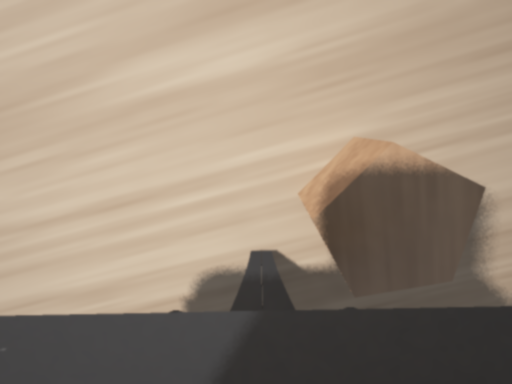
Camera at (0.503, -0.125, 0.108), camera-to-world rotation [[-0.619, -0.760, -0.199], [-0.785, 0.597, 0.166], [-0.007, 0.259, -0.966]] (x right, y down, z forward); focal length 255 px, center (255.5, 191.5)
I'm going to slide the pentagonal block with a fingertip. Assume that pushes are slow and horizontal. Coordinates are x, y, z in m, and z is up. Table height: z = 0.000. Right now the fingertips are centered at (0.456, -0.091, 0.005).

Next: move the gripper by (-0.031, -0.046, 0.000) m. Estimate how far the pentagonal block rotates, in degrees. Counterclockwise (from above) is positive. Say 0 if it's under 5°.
46

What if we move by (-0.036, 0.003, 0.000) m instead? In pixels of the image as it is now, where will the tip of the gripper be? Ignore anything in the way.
(302, 313)
